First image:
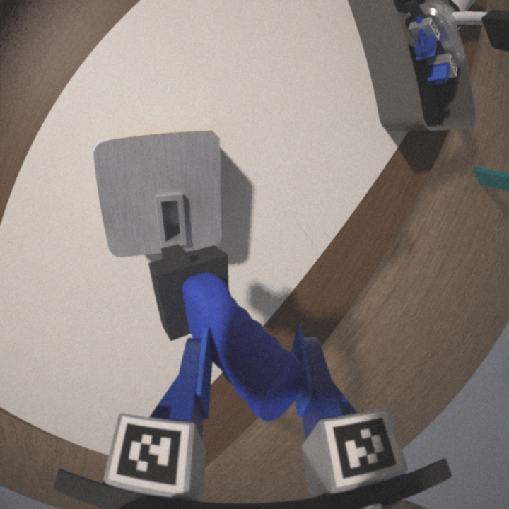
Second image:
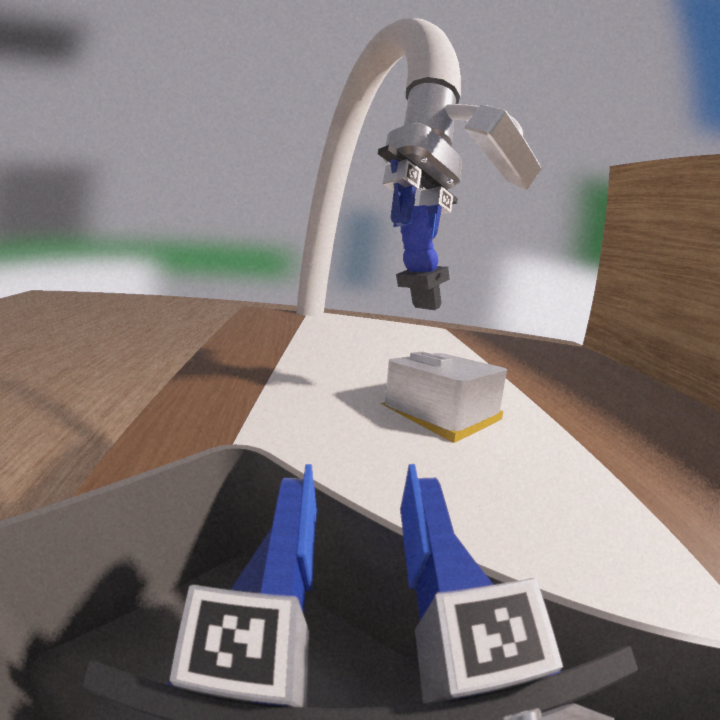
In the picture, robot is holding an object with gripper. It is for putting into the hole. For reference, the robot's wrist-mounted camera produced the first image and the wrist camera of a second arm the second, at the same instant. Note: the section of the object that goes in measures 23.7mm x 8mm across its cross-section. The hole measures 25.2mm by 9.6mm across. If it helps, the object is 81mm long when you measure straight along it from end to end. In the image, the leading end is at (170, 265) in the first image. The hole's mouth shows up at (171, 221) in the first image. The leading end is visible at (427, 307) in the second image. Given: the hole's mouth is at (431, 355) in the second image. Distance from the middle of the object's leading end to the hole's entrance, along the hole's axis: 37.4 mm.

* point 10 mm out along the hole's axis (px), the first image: (170, 227)
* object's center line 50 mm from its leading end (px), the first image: (222, 329)
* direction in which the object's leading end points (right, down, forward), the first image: [-0.57, -0.38, 0.72]
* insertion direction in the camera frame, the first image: [-0.26, -0.44, 0.86]
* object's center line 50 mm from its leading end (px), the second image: (418, 246)
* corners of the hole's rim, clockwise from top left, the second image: (415, 353), (422, 352), (447, 358), (440, 359)
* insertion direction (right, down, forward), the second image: [-0.07, 0.98, 0.21]
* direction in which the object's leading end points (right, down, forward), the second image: [0.19, 0.88, 0.42]
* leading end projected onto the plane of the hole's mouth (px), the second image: (423, 353)
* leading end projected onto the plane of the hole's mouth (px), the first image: (171, 235)

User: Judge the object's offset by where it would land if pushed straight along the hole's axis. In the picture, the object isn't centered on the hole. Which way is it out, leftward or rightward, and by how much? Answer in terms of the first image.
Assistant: Rightward, 1.1 mm

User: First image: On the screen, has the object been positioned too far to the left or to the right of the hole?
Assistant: It has been positioned too far to the right.

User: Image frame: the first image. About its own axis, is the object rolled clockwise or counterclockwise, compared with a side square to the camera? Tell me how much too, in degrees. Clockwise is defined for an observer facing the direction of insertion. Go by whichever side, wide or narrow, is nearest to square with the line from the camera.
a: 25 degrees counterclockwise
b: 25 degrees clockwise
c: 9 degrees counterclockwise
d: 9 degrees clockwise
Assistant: b

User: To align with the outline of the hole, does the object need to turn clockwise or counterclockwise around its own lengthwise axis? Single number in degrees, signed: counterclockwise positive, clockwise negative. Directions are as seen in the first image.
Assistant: 0

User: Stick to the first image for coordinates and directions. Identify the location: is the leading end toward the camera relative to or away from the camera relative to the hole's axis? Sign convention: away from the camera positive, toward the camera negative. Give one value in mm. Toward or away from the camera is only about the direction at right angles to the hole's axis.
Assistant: +8.7

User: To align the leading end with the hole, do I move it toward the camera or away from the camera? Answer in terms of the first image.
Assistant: toward

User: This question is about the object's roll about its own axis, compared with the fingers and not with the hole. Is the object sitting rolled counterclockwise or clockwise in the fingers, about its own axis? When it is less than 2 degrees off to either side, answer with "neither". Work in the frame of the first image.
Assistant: neither
